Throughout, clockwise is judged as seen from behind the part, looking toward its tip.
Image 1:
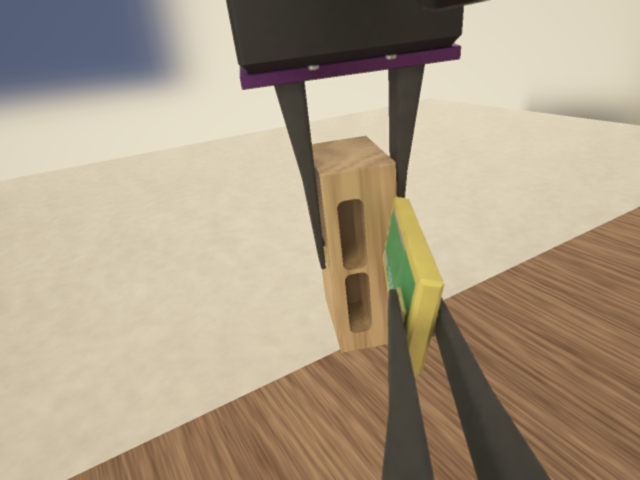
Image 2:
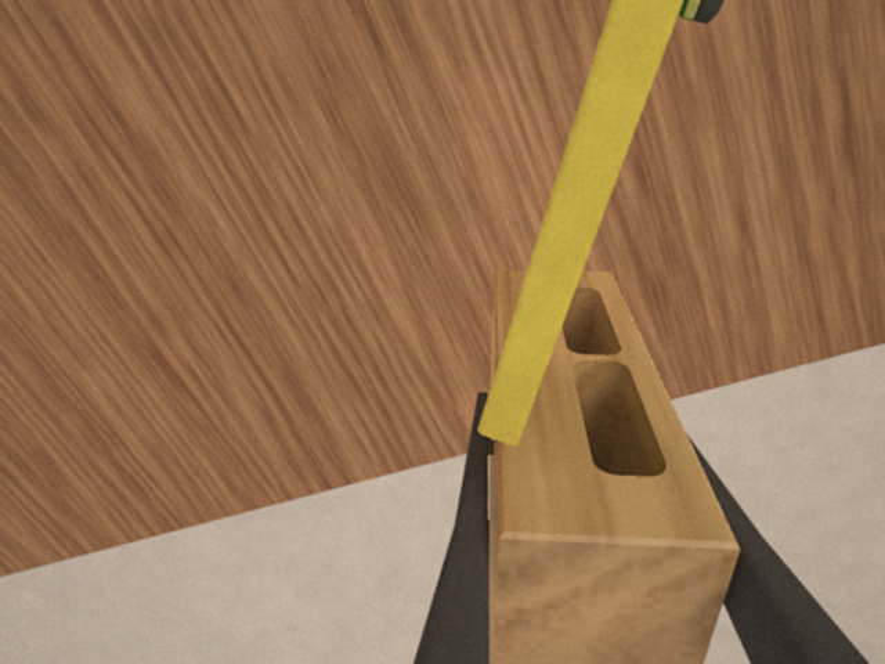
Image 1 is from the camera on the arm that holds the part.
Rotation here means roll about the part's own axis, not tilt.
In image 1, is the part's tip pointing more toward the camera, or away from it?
Away
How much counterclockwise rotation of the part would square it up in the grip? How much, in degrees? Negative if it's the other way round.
7
